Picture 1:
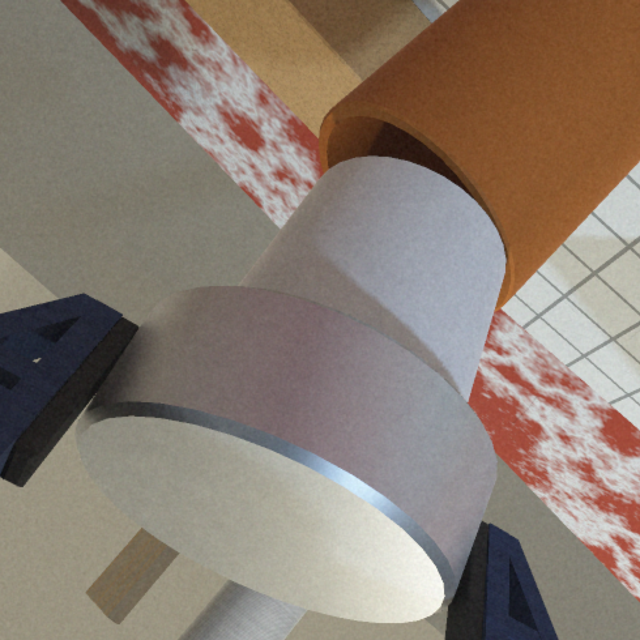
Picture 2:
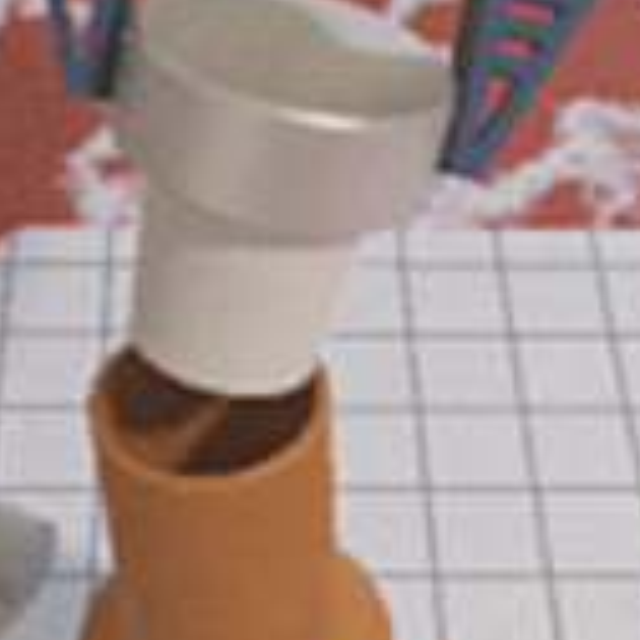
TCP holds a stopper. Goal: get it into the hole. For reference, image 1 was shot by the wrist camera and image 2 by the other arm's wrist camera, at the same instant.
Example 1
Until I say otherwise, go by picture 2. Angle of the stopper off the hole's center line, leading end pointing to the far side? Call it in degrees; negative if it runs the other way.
-11
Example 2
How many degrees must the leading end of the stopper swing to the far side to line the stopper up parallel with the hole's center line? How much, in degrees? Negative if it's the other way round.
11
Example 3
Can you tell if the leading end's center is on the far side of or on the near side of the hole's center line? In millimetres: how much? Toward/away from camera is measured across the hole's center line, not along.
far side, 5.2 mm
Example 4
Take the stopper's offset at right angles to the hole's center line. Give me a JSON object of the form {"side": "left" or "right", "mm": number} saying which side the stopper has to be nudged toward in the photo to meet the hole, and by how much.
{"side": "left", "mm": 2.8}
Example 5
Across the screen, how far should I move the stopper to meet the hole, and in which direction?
2.8 mm to the left
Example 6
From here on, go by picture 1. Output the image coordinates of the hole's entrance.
(411, 218)
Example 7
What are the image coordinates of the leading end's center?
(406, 242)
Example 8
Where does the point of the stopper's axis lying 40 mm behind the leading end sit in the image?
(287, 482)
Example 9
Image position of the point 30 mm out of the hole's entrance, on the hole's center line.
(268, 355)
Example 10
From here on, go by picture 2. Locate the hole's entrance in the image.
(208, 395)
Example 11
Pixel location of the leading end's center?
(222, 340)
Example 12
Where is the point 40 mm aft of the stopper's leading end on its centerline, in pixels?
(283, 92)
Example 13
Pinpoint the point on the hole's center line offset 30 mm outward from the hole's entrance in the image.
(192, 240)
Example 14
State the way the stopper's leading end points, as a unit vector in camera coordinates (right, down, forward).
[-0.22, 0.81, 0.55]
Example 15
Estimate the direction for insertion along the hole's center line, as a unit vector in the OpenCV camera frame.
[0.06, 0.68, 0.73]
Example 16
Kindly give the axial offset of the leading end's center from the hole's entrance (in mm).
6.1 mm
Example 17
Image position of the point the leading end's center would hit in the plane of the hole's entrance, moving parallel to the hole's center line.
(224, 369)
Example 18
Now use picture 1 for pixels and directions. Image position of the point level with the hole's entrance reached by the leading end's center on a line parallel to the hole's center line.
(434, 215)
